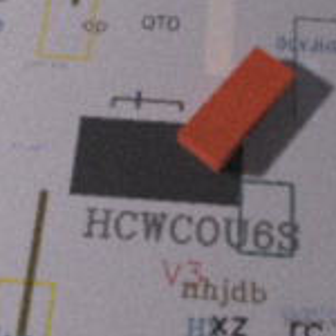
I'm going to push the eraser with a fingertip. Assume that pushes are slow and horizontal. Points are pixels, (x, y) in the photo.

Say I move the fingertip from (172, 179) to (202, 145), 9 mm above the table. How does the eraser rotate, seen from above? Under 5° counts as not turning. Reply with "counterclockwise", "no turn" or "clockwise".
no turn
